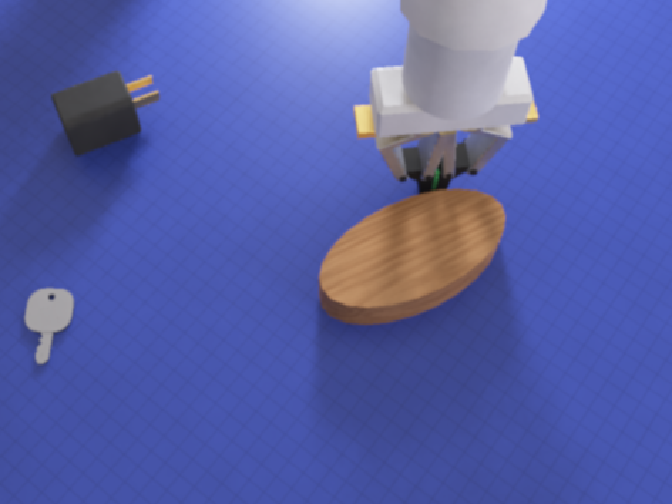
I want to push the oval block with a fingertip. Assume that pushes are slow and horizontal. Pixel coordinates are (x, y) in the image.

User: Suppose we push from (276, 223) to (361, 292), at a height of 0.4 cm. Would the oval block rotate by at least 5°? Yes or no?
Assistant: Yes
